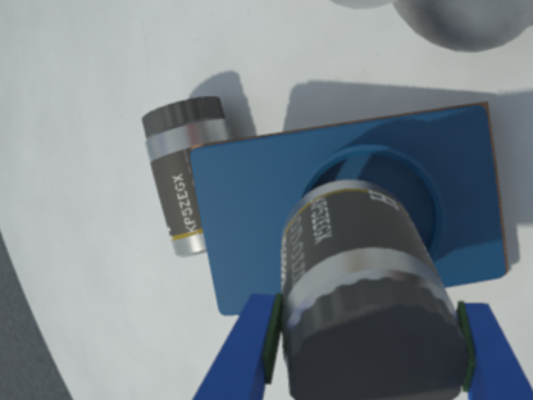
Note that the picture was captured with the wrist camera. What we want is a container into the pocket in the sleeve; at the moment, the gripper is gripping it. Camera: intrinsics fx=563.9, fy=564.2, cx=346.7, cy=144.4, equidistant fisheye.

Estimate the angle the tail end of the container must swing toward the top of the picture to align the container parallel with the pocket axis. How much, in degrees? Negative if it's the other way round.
15

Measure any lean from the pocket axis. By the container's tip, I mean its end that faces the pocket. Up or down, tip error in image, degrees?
Up 15°

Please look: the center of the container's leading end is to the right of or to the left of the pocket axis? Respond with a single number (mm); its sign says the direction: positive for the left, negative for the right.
8.6

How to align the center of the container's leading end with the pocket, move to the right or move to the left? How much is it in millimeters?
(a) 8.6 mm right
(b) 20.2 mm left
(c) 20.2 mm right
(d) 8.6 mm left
a

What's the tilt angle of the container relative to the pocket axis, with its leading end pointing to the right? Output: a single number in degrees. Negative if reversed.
-8

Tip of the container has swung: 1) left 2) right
1

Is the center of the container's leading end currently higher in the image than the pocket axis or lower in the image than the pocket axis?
lower

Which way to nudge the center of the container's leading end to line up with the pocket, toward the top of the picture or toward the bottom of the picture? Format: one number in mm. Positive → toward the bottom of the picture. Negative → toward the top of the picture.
-5.0
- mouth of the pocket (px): x=369, y=222
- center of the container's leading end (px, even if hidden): x=347, y=239
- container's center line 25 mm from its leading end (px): x=355, y=271
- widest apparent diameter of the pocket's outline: 135 px
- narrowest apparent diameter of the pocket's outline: 132 px
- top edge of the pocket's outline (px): x=370, y=154
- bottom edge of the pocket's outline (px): x=369, y=287
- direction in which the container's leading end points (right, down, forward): [-0.10, -0.29, 0.95]
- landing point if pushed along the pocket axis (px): x=347, y=235
